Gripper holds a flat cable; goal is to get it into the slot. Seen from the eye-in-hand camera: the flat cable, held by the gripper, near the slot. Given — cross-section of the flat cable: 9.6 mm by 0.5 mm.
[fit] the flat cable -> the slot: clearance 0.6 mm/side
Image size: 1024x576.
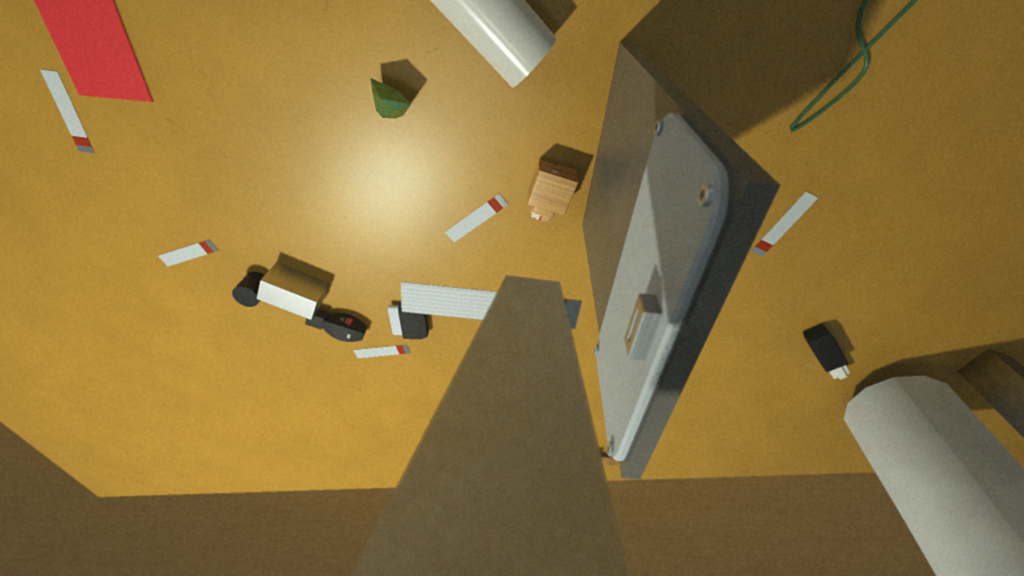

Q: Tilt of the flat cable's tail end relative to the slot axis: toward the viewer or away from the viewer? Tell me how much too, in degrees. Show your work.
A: If it were straight, the flat cable would be seen about 81° from end-on
It's seen about 79° from end-on
Its tail end leans 81 - 79 = 2° toward the viewer, so its tip points away from the viewer
=> toward, 2 degrees
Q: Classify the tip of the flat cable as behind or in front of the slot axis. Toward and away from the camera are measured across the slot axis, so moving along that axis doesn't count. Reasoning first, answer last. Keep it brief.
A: Tip at (578, 315), slot at (632, 326)
Gap along the axis ≈ 16.5 mm
Pushed straight in, it lands at (639, 321)
Its miss has a component of 5.6 px toward the viewer
Scale that way ≈ 1.07 px/mm
Offset = 5.6 / 1.07 = 5.2 mm
=> in front
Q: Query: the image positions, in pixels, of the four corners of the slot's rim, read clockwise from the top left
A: (637, 310), (638, 313), (628, 342), (627, 338)
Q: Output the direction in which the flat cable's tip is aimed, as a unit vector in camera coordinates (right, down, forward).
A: [0.99, 0.10, 0.04]
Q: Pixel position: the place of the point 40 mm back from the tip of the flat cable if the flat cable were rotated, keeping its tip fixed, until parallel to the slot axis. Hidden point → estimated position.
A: (430, 300)
